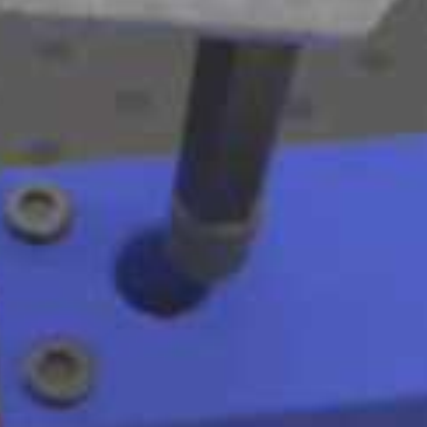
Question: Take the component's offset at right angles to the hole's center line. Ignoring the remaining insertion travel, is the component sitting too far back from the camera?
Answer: Yes.
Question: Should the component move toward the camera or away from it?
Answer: toward
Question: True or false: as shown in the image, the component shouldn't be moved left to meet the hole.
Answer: False
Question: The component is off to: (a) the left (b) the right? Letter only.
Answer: b
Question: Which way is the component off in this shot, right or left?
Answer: It's off to the right.
